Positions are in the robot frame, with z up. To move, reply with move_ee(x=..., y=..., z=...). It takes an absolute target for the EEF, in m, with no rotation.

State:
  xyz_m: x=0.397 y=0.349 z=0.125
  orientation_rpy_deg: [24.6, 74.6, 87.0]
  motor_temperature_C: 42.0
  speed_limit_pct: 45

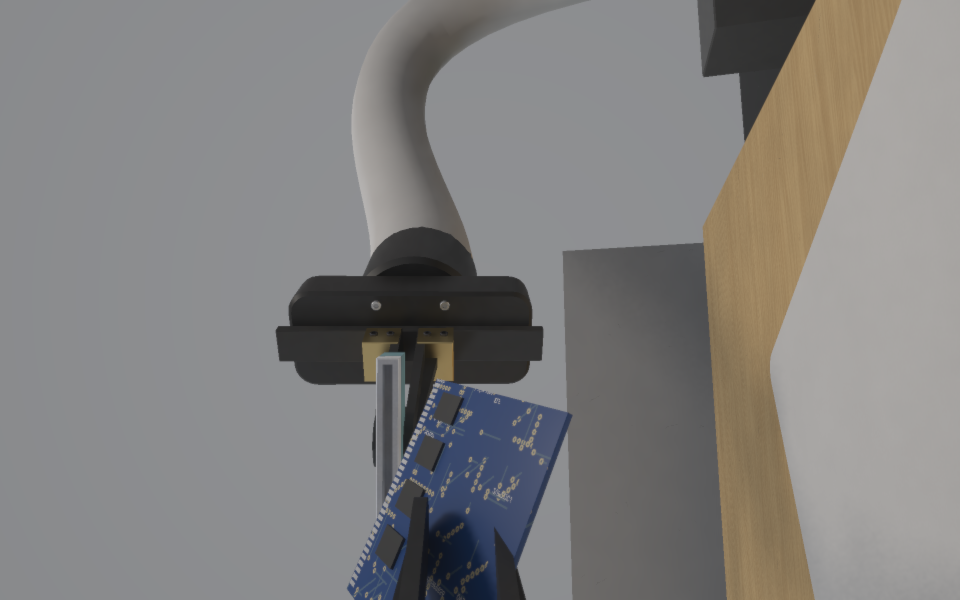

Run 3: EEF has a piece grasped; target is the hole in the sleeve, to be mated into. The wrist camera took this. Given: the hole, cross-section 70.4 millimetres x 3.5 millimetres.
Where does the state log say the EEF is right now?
x=0.397 y=0.349 z=0.125
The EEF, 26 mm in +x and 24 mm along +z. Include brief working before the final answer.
Now at x=0.397 y=0.349 z=0.125
Move by x=0.026 y=0.000 z=0.024
x: 0.397 + 0.026 = 0.423
y: 0.349 + 0.000 = 0.349
z: 0.125 + 0.024 = 0.149
Final answer: move_ee(x=0.423, y=0.349, z=0.149)
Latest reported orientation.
[24.6, 74.6, 87.0]
